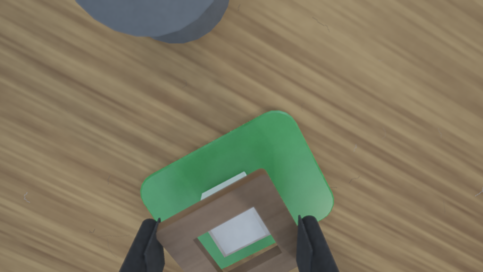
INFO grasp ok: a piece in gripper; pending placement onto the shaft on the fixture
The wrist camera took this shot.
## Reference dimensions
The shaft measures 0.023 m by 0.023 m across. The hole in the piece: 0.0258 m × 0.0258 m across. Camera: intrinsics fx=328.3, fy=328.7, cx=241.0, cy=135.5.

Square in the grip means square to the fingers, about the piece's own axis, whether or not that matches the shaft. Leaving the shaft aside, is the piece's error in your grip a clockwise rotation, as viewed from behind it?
No
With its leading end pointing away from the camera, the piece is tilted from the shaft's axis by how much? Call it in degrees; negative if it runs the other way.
-8
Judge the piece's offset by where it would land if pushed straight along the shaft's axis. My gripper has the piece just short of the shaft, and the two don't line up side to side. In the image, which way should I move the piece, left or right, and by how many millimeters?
Left, 1 mm
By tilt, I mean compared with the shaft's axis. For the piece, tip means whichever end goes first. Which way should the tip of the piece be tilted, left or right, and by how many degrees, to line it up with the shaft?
Right, 8 degrees
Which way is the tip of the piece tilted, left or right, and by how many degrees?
Left, 8 degrees
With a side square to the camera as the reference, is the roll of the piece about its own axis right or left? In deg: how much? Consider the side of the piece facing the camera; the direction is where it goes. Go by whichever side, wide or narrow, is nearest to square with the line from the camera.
Left, 18°
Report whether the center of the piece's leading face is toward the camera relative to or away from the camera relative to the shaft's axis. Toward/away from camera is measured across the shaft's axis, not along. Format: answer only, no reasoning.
Away
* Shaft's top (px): [234, 226]
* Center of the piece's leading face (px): [237, 238]
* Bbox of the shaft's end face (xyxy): [203, 197, 265, 254]
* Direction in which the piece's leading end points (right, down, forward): [-0.16, -0.37, 0.92]
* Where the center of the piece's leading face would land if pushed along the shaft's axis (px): [237, 230]
